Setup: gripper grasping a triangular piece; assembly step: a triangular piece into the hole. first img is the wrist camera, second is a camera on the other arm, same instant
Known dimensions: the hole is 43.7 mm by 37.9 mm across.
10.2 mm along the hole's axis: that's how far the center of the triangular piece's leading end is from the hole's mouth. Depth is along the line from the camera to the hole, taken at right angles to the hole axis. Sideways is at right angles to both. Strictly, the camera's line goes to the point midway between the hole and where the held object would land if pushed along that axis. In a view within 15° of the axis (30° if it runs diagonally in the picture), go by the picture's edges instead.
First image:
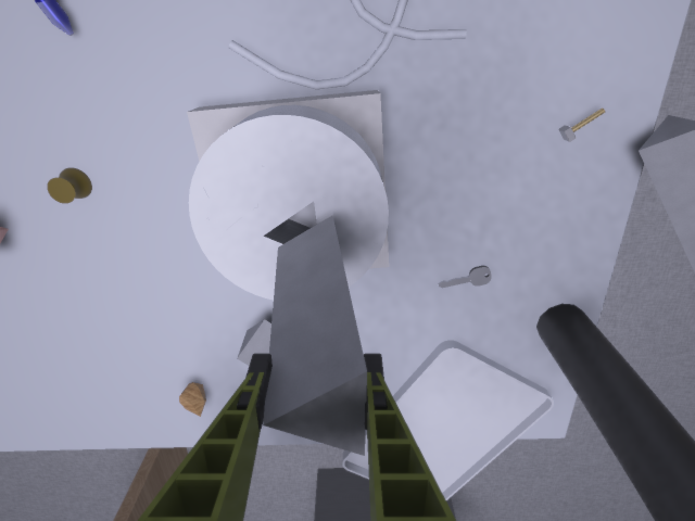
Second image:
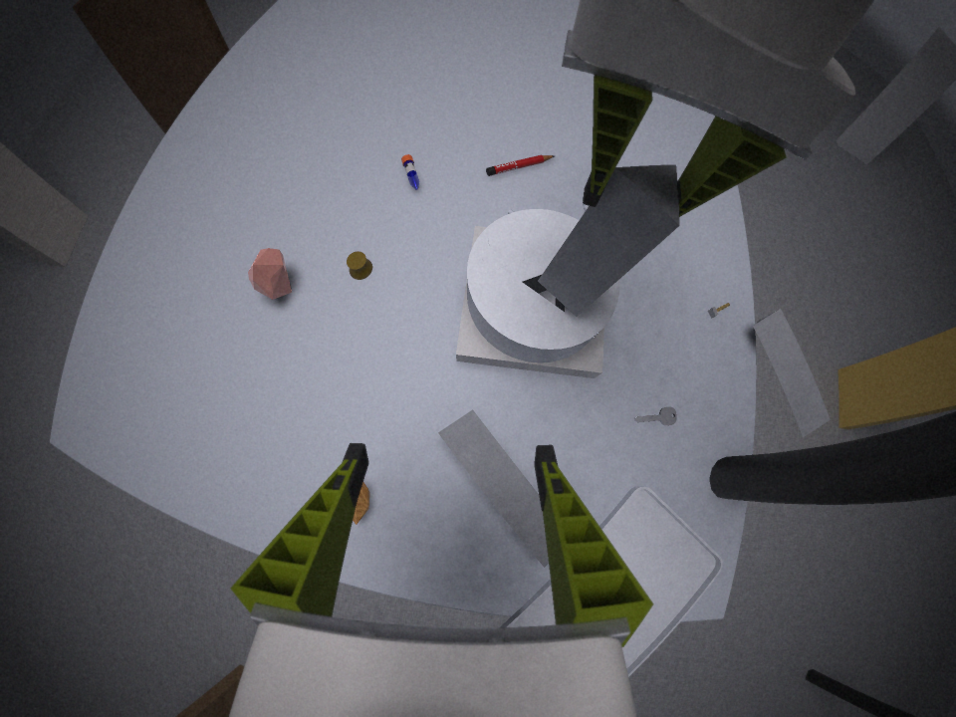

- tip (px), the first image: [314, 245]
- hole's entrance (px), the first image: [299, 233]
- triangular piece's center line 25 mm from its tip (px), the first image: [316, 262]
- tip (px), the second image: [565, 289]
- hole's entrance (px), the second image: [551, 285]
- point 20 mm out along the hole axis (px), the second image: [556, 275]
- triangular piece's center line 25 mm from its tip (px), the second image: [576, 277]
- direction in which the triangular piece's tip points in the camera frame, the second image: [-0.13, 0.21, 0.97]
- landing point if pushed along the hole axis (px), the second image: [563, 294]
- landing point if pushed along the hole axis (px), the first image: [315, 239]

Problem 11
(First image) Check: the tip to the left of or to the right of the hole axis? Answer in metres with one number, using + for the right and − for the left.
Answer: 0.0119

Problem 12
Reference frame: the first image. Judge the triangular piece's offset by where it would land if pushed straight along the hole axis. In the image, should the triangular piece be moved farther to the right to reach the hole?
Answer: No

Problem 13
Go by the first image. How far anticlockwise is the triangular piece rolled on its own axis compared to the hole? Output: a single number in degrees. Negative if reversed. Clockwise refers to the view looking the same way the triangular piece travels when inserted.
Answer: -5

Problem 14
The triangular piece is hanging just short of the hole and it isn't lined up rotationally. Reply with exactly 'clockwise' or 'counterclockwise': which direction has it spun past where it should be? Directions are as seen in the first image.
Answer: clockwise

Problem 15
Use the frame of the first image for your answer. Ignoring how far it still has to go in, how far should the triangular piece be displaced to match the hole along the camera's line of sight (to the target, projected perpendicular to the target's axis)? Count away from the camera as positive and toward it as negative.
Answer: -2.2 mm

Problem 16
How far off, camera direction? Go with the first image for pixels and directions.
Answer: 2.2 mm too far from the camera.

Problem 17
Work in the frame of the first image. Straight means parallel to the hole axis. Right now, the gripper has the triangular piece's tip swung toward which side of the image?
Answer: Left

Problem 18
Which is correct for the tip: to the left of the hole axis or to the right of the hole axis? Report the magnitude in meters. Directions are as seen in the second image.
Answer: 0.0120 m right

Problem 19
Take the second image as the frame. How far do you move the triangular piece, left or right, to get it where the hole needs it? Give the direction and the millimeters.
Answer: 12.0 mm left
